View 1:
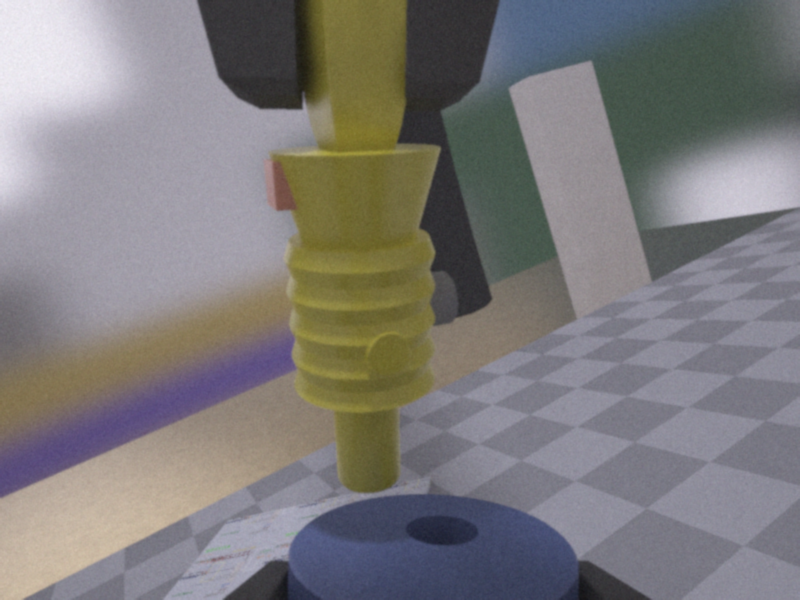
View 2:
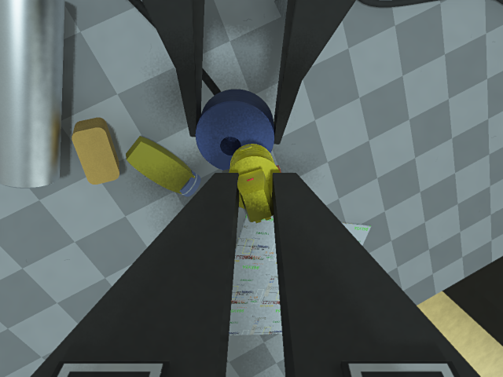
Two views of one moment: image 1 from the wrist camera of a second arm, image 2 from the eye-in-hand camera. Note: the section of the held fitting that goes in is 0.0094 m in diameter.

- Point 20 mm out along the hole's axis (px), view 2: [227, 166]

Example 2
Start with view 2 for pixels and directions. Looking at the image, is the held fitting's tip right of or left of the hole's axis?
Right

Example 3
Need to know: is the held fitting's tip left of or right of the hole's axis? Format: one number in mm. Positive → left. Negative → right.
-10.8
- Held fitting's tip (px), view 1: [369, 475]
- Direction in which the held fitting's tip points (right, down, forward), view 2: [-0.04, -0.28, 0.96]
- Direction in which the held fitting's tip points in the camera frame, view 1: [0.02, 0.95, 0.32]
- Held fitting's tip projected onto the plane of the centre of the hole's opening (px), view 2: [251, 151]
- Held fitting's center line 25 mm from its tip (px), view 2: [252, 170]
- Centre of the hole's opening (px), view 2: [230, 146]

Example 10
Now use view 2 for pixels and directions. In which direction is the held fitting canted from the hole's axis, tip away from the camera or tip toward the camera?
Away

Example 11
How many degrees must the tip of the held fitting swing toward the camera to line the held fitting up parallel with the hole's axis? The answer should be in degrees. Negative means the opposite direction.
17
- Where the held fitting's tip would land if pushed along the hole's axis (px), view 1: [369, 524]
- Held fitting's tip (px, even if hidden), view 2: [251, 158]
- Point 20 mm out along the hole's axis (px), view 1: [443, 393]
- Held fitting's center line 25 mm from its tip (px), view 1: [362, 317]
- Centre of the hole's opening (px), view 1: [441, 529]

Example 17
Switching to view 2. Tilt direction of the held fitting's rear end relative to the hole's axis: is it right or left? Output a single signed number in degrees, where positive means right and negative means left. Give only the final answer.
1

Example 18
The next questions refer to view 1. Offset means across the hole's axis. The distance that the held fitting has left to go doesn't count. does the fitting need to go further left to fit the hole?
no

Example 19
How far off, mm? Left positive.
10.8 mm
